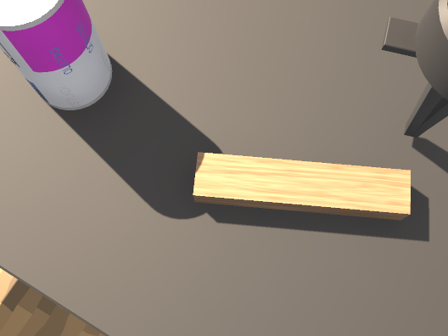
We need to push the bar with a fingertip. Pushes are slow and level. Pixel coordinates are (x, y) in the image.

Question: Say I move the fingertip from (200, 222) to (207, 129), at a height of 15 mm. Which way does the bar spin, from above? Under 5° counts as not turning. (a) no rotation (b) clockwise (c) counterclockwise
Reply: b
